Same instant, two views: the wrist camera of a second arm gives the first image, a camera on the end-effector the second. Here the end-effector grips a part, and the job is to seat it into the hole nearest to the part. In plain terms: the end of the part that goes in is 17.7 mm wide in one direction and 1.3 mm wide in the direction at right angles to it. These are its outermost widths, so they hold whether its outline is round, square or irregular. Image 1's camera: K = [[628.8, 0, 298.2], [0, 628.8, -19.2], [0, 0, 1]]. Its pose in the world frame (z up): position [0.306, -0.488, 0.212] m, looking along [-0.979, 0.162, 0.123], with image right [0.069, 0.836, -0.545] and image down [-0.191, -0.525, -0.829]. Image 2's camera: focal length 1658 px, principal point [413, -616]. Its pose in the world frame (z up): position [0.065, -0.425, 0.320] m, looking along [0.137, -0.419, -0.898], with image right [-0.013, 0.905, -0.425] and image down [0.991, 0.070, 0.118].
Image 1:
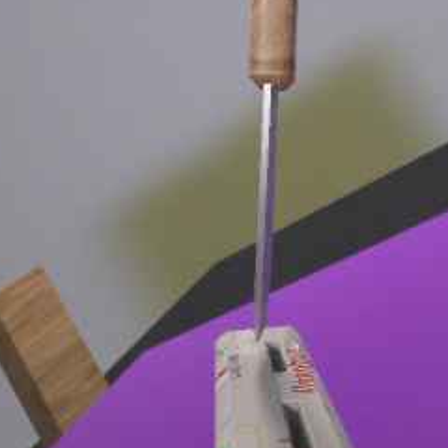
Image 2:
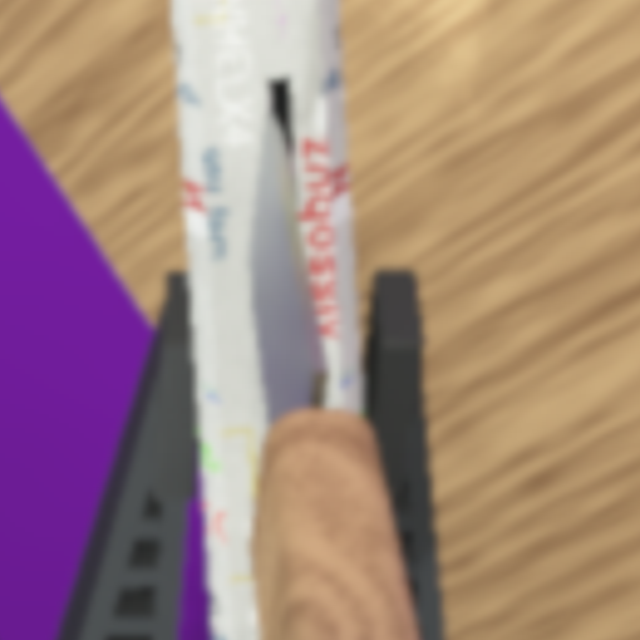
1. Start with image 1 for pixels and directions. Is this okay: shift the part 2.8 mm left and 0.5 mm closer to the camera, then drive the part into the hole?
No. That move goes the wrong way. Tilt the part's rear end 5 degrees left, pivoting on its leading end. Roll it 10 degrees counterclockwise, as seen from its rear end. Shift the part 2.8 mm right and 0.5 mm closer to the camera. Then guide it straight in.
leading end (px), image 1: [261, 331]
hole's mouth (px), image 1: [276, 354]
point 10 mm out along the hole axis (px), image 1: [274, 296]
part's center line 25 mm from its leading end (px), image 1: [267, 193]
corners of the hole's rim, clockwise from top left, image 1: [266, 341], [278, 340], [288, 370], [274, 371]
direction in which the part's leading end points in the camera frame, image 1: [-0.03, 0.96, -0.27]
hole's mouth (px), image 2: [284, 161]
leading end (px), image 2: [259, 177]
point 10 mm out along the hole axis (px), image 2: [286, 211]
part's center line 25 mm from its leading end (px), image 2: [283, 318]
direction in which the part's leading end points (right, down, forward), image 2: [-0.18, -0.06, 0.98]
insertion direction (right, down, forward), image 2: [-0.09, -0.07, 0.99]
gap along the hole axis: 4.0 mm
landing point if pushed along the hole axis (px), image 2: [259, 157]
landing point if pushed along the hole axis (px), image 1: [261, 354]
